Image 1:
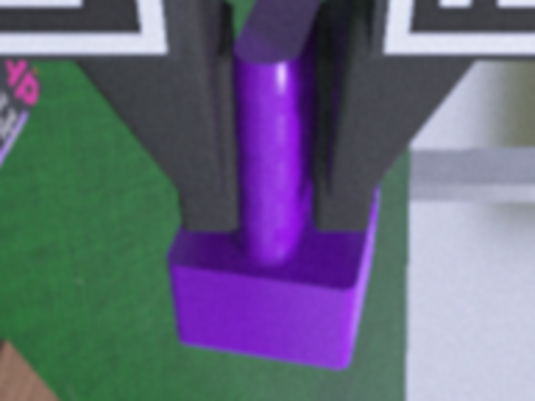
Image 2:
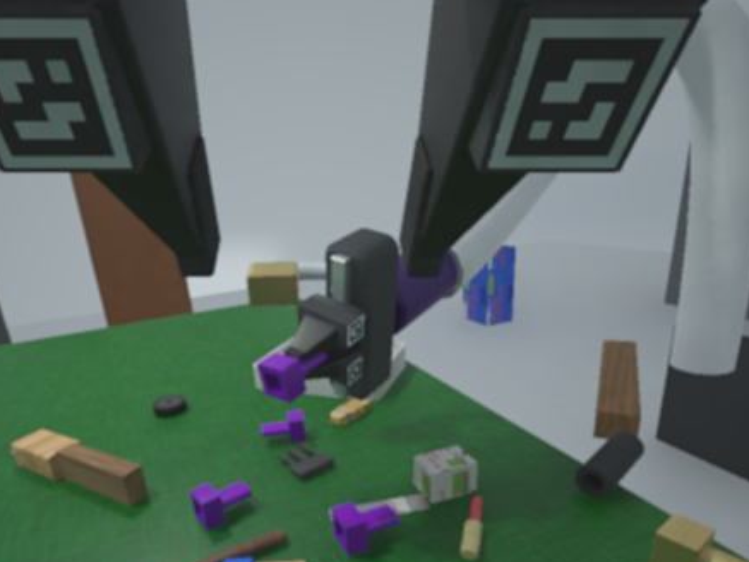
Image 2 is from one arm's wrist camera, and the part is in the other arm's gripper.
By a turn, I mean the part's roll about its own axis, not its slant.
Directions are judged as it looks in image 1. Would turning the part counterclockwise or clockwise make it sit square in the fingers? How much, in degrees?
12° counterclockwise
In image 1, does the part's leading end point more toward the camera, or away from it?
Away
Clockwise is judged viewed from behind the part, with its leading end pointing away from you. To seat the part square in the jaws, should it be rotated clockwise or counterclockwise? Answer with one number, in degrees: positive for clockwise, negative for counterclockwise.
-12
